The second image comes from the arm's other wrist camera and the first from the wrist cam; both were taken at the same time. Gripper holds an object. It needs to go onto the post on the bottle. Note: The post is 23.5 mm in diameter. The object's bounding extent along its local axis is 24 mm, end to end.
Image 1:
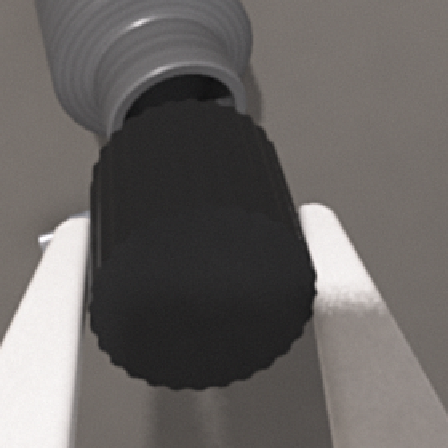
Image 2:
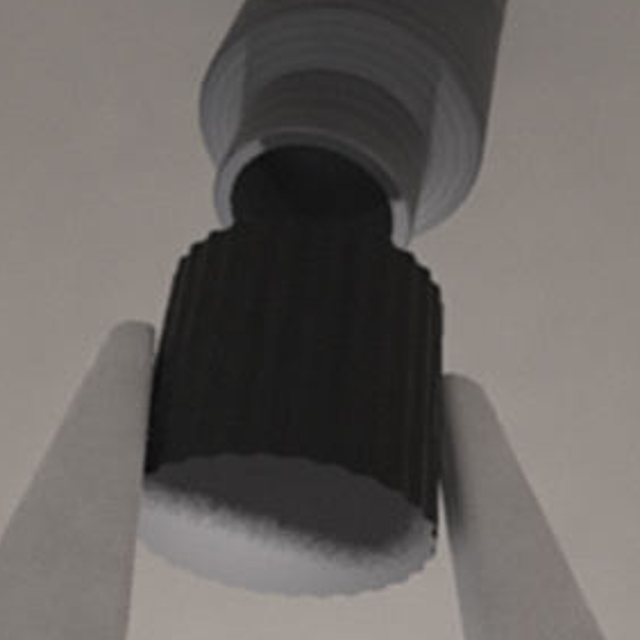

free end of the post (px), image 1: x=179, y=120
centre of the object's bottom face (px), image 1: x=186, y=182
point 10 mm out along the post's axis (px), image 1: x=197, y=164
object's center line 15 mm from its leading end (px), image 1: x=197, y=251
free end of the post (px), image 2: x=310, y=213
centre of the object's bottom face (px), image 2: x=307, y=299
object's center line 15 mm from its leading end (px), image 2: x=290, y=435
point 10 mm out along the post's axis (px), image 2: x=290, y=273
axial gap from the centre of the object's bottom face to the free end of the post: 12.7 mm
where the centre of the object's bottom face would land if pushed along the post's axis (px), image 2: x=331, y=220
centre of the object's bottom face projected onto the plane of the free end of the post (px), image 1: x=165, y=125

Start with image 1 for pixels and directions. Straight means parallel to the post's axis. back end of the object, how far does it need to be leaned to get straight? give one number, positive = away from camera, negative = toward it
+13°

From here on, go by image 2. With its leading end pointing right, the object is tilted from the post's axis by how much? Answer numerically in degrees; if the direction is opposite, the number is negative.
-9

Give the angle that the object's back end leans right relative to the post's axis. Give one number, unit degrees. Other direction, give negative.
9
